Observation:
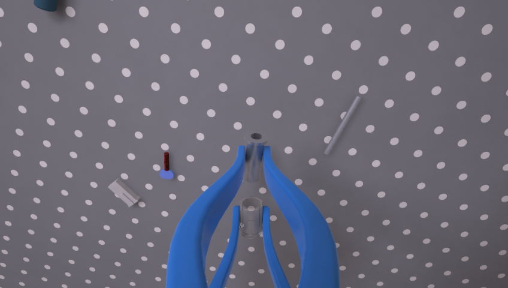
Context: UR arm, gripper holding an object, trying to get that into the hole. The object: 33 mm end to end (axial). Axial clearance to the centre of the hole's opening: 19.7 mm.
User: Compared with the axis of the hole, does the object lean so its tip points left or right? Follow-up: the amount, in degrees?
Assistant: 5 deg left

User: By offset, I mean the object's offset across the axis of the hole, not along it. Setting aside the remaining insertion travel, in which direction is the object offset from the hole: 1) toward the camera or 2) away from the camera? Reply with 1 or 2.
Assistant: 2

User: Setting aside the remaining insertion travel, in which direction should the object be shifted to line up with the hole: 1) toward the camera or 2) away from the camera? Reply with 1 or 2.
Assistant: 1

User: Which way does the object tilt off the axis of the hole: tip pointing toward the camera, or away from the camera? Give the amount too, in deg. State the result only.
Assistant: 10 deg away

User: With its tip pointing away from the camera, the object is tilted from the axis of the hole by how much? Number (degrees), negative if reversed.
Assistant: 10

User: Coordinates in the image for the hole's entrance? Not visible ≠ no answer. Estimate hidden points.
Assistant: [251, 203]

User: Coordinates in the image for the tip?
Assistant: [251, 177]

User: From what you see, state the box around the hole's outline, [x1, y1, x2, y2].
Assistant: [242, 197, 260, 208]

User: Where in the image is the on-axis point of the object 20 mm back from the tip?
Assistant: [254, 153]

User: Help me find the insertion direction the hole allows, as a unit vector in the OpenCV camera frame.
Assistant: [-0.01, 0.92, 0.40]

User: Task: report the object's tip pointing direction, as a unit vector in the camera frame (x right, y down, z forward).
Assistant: [-0.09, 0.83, 0.55]

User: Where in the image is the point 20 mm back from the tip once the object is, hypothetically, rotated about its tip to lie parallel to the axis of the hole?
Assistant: [251, 150]

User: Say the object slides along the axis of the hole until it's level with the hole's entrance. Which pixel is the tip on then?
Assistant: [251, 201]
